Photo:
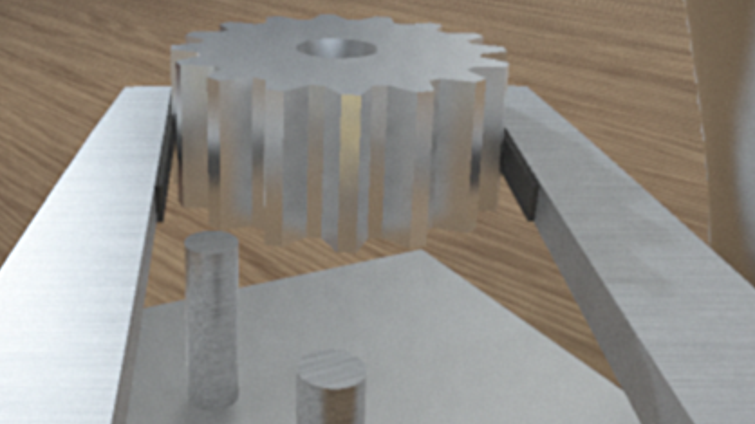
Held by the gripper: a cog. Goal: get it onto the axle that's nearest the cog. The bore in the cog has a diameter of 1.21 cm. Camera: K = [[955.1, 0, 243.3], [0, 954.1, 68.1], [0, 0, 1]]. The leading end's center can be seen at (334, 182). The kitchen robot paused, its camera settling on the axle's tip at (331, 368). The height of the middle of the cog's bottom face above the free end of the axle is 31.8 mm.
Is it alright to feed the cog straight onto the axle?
Yes. It's lined up and straight, so slide it straight on.
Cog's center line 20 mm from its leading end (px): (337, 54)
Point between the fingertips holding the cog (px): (324, 99)
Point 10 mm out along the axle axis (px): (333, 311)
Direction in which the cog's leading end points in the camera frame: [0.00, 0.97, 0.26]
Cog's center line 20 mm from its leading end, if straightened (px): (337, 54)
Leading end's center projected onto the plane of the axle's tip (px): (329, 367)
